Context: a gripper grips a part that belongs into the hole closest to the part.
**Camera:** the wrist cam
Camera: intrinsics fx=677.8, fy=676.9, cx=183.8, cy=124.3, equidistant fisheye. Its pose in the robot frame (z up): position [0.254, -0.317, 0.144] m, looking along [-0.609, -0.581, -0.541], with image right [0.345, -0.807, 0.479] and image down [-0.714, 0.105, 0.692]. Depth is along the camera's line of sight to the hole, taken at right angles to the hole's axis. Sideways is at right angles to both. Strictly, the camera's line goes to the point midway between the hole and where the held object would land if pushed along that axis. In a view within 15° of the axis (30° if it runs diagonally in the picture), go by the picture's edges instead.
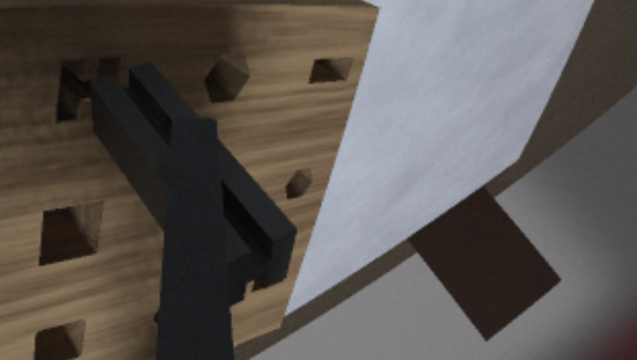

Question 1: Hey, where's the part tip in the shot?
(120, 95)

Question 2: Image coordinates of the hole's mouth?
(89, 90)

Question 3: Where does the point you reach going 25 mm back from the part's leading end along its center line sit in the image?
(170, 160)

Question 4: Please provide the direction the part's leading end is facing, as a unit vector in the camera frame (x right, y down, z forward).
[-0.50, -0.59, 0.63]

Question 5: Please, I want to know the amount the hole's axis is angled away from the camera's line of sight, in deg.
37 deg

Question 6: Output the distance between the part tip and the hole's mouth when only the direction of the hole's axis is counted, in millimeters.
8.0 mm

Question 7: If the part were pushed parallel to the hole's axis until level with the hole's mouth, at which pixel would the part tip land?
(105, 83)

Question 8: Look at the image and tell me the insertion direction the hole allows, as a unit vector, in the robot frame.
[-0.31, 0.00, -0.95]

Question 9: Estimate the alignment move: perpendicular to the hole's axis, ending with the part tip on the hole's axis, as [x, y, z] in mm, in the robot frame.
[-1.5, 4.3, 0.5]

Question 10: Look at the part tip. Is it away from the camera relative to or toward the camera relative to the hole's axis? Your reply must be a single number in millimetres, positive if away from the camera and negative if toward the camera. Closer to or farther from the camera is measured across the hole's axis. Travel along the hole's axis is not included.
2.4

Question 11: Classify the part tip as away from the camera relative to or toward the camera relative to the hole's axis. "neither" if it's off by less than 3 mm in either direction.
neither

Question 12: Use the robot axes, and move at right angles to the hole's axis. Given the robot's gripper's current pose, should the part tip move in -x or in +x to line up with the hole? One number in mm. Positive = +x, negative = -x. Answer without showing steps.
-1.5

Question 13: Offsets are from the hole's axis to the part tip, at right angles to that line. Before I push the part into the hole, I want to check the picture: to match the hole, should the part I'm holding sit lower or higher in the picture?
lower

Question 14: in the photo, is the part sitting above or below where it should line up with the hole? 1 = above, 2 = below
1

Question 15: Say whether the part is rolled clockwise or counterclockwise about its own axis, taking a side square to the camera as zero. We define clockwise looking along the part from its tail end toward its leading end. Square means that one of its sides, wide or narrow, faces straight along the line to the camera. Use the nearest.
Clockwise

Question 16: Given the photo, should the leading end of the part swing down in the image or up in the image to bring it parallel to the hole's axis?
Down

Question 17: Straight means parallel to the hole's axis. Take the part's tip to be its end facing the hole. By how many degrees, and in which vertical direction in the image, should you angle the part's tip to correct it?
9° down

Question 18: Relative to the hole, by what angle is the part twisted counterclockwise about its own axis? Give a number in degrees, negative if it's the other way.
17

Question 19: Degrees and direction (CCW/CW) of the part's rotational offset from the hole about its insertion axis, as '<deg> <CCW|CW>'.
17 CCW
